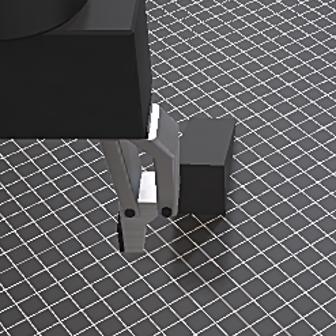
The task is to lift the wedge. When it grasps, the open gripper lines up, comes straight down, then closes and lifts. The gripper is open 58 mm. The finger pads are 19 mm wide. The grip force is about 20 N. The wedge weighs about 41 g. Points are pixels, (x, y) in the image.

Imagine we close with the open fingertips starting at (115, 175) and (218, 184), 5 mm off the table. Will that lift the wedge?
No
